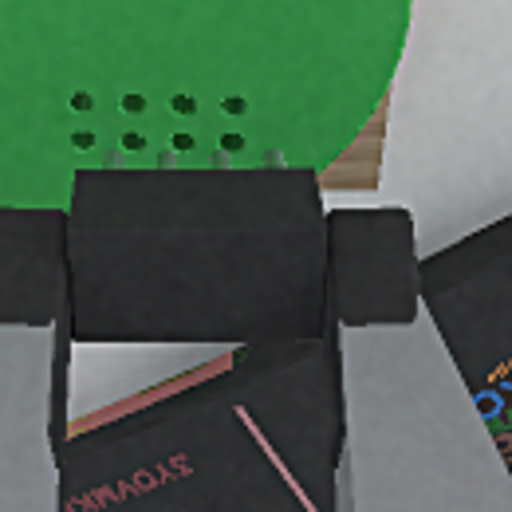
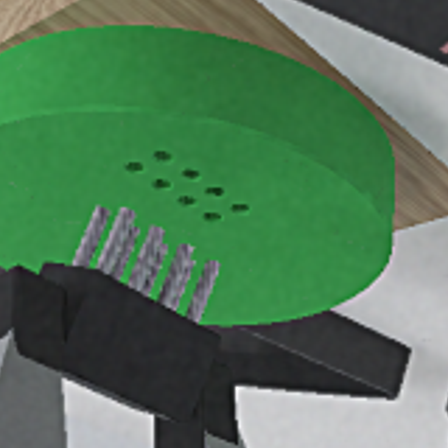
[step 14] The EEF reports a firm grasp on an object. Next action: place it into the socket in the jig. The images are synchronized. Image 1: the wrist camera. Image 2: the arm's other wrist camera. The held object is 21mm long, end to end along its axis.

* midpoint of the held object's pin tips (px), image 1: [193, 182]
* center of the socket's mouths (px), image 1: [157, 124]
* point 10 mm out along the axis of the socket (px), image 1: [155, 191]
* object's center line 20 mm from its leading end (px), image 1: [197, 284]
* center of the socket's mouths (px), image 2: [189, 189]
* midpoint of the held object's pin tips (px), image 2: [159, 236]
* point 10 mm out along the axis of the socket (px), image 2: [178, 257]
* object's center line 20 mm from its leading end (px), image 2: [99, 384]
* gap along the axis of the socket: 8.7 mm
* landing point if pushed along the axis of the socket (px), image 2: [170, 177]
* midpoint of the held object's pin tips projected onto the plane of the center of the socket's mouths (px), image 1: [193, 124]

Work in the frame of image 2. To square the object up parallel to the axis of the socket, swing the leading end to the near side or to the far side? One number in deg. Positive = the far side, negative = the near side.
12

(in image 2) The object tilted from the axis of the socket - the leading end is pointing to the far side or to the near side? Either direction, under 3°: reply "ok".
near side

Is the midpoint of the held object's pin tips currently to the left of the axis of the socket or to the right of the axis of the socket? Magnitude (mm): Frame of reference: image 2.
left, 2.8 mm

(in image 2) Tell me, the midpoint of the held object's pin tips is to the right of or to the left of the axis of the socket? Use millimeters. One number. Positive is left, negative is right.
2.8

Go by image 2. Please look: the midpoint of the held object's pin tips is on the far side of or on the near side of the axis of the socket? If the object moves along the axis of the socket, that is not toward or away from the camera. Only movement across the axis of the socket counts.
near side

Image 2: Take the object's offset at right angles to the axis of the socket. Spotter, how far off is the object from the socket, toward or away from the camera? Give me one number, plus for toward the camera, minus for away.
+2.4 mm

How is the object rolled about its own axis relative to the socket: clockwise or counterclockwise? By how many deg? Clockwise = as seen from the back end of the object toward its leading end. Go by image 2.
counterclockwise, 1°

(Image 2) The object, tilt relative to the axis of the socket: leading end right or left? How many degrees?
right, 12°

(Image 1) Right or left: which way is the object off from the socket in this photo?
It's off to the right.

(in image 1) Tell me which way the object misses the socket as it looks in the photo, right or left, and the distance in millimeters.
Right, 3.7 millimeters
